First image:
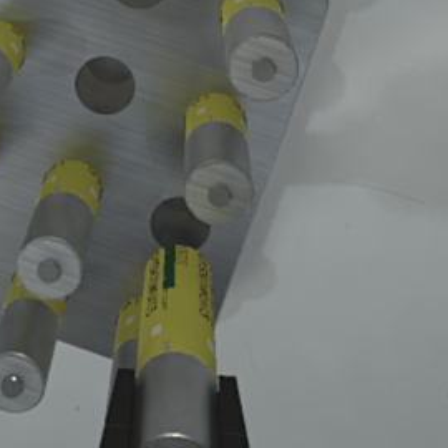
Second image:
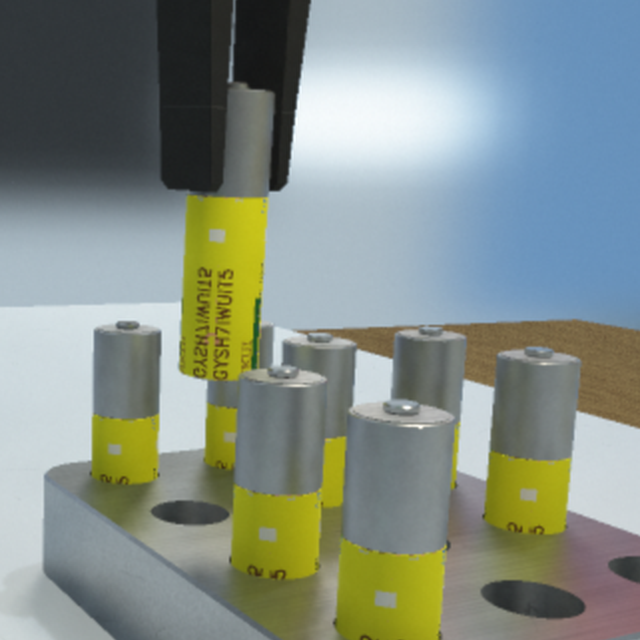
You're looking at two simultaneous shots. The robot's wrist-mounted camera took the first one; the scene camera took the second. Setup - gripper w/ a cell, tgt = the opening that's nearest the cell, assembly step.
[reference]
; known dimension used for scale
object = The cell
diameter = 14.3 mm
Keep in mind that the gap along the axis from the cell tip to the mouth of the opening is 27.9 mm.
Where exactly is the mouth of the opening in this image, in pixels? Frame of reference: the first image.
(180, 225)
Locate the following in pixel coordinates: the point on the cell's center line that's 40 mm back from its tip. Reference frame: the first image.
(175, 427)
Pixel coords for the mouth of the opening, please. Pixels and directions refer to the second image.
(189, 512)
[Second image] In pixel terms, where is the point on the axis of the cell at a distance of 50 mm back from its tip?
(233, 90)
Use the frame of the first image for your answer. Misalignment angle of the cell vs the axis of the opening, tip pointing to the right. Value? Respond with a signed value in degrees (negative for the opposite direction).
0
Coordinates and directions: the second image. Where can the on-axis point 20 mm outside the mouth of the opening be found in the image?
(193, 410)
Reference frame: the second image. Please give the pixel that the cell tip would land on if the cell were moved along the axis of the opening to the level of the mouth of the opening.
(212, 520)
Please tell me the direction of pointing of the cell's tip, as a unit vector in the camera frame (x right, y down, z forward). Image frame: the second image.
[-0.03, 0.98, 0.20]
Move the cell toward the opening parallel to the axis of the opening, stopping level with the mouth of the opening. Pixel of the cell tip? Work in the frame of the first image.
(180, 202)
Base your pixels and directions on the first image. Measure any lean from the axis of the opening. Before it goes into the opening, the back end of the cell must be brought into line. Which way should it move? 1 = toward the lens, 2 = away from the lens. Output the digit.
2
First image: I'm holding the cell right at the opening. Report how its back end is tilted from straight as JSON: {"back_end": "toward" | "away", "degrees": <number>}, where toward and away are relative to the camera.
{"back_end": "toward", "degrees": 2}
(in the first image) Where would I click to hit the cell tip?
(178, 276)
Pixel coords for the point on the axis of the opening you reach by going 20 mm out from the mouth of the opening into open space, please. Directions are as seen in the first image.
(178, 277)
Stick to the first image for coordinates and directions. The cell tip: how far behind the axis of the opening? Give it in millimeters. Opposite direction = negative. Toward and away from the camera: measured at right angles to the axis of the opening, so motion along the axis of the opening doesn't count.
-6
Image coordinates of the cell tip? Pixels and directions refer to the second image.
(217, 373)
